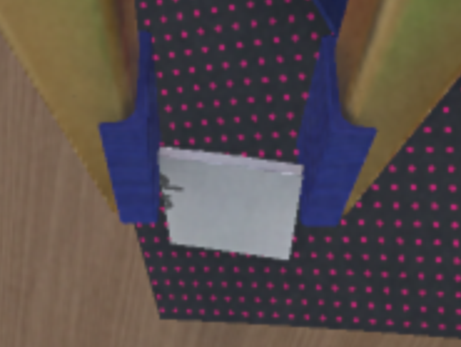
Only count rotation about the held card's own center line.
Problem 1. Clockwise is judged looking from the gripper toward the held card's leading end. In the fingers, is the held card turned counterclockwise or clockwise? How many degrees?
Clockwise, 10 degrees
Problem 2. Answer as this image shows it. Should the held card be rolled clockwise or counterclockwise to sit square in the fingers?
Counterclockwise
